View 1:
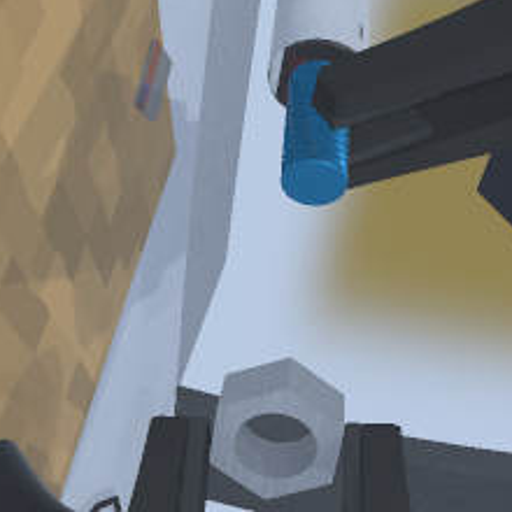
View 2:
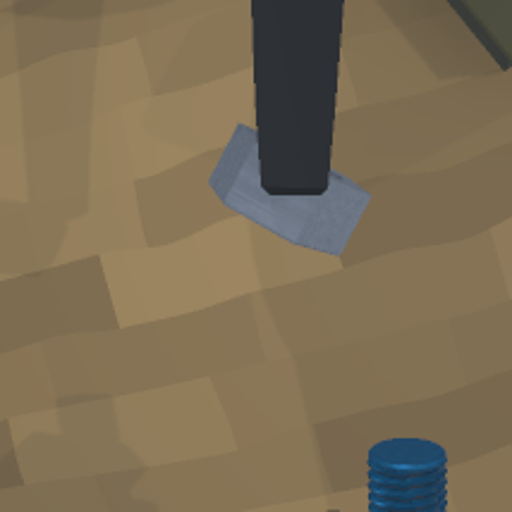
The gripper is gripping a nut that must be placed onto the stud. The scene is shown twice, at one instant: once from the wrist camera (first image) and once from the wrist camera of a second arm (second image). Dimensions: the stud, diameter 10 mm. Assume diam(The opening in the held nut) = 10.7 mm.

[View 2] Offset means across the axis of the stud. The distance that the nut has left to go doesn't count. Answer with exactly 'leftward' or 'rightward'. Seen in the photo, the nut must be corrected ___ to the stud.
rightward
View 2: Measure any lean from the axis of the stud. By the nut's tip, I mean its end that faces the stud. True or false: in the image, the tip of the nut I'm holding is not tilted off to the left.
False
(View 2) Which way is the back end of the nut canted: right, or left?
It's canted right.
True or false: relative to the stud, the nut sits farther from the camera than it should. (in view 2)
True
